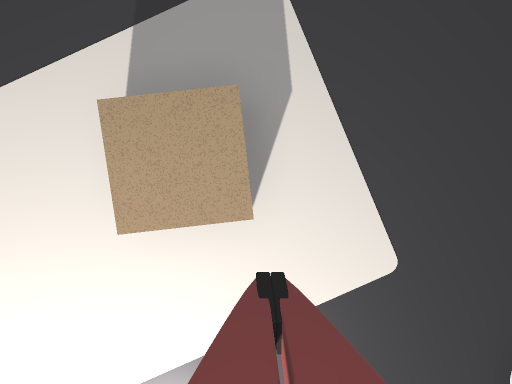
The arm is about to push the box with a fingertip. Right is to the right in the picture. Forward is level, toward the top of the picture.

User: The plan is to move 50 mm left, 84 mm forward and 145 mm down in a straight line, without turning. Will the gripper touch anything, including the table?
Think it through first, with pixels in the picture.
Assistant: Path of the gripper's tip: (269, 285) to (197, 120)
Height above the table: 139 mm to -6 mm
After 103 mm, a finger hits the box at (209, 175).
Answer: Yes
